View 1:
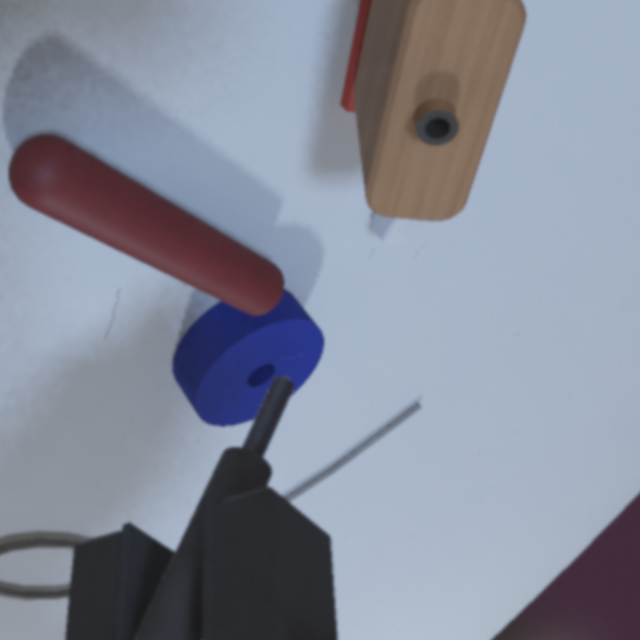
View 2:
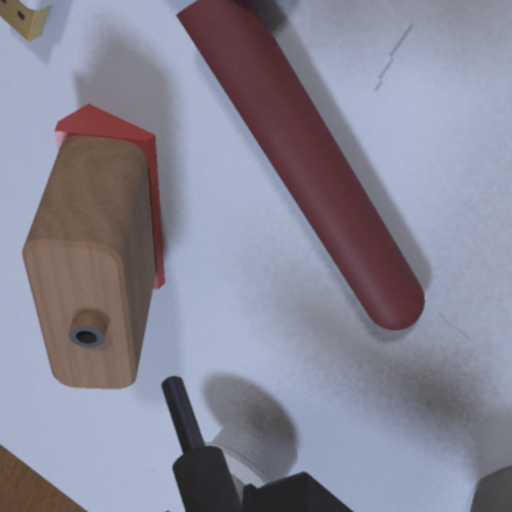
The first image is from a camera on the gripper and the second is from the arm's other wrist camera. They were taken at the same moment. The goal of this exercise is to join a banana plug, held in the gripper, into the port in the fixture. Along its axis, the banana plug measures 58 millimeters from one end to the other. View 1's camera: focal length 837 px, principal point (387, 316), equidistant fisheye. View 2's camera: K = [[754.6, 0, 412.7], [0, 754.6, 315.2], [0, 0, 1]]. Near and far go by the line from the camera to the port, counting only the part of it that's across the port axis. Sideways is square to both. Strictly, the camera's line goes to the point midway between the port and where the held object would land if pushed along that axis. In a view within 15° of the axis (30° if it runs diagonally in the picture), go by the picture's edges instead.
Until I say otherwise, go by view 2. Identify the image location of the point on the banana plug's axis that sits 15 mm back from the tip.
(193, 447)
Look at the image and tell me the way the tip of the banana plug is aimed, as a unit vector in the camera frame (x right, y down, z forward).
[-0.43, -0.72, 0.55]
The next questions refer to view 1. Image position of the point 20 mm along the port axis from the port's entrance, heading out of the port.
(454, 199)
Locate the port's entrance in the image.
(437, 128)
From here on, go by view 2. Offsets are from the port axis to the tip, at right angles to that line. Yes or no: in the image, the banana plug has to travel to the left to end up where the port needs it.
Yes
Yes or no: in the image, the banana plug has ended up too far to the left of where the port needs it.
No
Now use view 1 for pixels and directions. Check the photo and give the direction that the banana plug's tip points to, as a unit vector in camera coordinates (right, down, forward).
[0.26, -0.67, 0.69]
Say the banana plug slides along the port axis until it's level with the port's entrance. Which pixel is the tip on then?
(282, 241)
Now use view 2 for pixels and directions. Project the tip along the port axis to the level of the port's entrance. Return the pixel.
(190, 250)
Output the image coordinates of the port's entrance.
(86, 337)
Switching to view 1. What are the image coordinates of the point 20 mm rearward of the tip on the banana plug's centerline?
(242, 474)
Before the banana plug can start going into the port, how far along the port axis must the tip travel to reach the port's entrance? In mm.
34.9 mm
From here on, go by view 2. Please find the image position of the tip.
(171, 380)
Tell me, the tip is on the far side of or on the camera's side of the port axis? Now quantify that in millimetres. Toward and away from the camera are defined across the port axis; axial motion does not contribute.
34.9 mm to the camera's side
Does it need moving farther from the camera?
Yes.
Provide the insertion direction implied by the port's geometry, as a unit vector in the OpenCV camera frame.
[-0.09, -0.74, 0.66]
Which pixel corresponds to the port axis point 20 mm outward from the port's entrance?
(68, 406)
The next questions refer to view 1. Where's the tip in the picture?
(284, 381)
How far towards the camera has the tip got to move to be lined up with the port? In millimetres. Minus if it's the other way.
+23.7
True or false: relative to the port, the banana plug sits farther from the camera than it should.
True
